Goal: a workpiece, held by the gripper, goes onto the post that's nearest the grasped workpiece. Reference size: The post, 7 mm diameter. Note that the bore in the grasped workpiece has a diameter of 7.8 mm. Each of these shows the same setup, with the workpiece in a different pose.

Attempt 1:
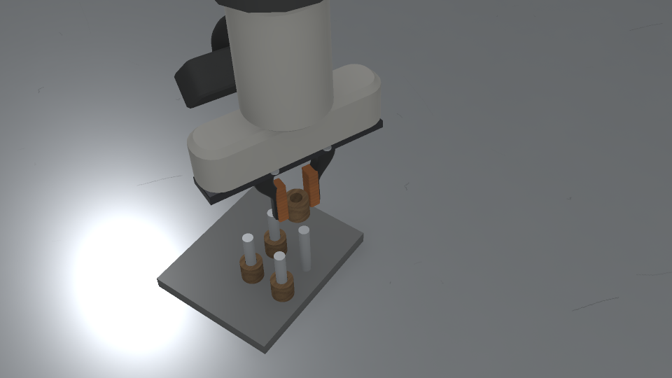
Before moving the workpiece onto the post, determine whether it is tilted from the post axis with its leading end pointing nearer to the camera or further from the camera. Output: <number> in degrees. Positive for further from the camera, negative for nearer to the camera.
0.8
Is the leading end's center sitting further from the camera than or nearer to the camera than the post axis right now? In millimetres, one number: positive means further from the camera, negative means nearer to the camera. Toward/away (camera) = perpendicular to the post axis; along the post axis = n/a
-1
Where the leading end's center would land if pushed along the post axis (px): [299, 231]
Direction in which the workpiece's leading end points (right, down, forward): [0.04, 0.66, 0.75]
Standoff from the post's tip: 17 mm

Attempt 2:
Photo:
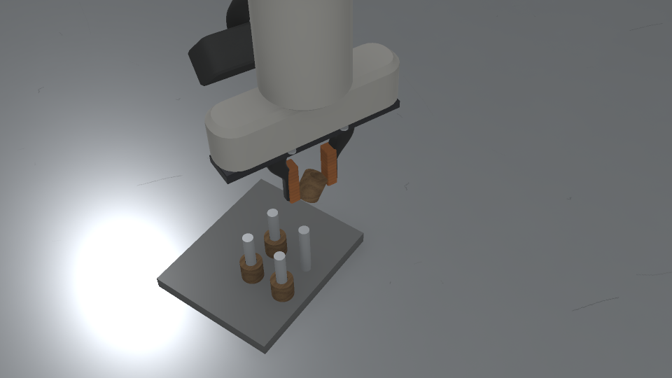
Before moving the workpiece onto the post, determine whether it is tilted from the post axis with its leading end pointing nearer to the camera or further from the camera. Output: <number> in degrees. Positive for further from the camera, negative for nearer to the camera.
-16.9
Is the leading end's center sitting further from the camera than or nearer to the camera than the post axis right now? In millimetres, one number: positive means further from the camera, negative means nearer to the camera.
3
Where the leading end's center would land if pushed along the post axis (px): [308, 226]
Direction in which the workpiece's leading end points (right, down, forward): [-0.40, 0.80, 0.44]
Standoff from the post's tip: 29 mm

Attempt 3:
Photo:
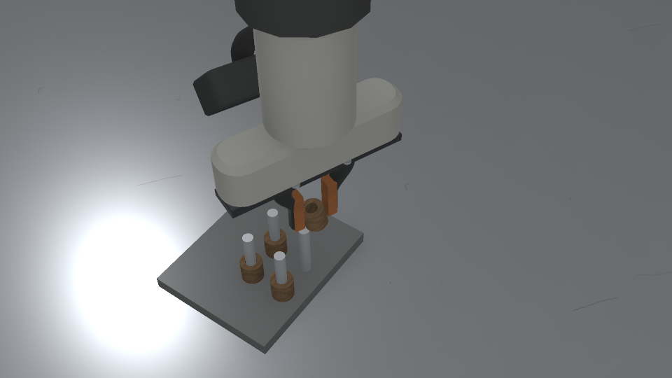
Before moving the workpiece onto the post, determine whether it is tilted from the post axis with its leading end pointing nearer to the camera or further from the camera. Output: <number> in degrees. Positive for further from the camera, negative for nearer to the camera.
4.8
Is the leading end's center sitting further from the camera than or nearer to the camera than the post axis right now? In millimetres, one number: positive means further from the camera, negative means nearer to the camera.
-2
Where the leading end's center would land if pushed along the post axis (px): [316, 232]
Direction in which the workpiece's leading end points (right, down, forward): [0.18, 0.59, 0.78]
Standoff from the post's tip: 10 mm

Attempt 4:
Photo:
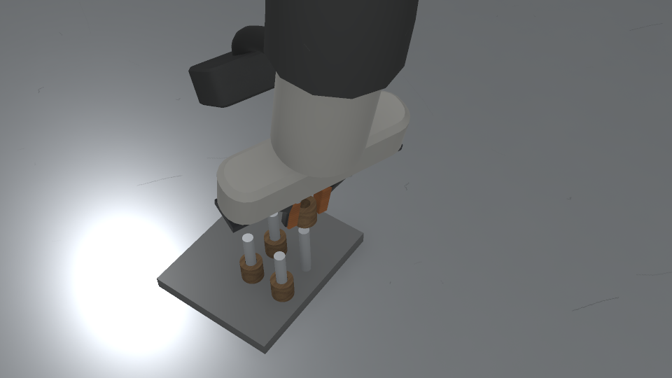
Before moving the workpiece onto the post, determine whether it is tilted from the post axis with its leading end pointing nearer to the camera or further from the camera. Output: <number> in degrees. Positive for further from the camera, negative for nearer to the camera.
0.0
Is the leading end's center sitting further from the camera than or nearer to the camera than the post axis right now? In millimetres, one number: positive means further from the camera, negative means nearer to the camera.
-2
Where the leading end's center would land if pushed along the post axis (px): [305, 231]
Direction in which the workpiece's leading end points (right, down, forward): [0.01, 0.68, 0.74]
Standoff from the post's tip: 12 mm

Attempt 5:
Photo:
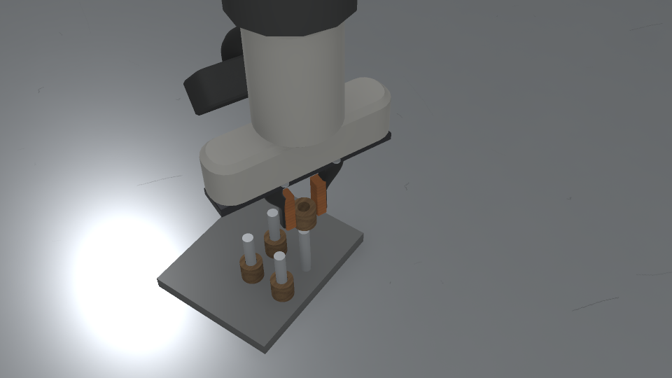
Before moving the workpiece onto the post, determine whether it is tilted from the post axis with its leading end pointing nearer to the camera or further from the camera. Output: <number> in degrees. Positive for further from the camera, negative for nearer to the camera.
2.6
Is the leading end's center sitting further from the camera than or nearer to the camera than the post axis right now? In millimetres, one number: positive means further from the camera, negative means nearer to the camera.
-1
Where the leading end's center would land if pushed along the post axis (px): [305, 231]
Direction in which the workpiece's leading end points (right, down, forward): [0.02, 0.64, 0.77]
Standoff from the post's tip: 10 mm
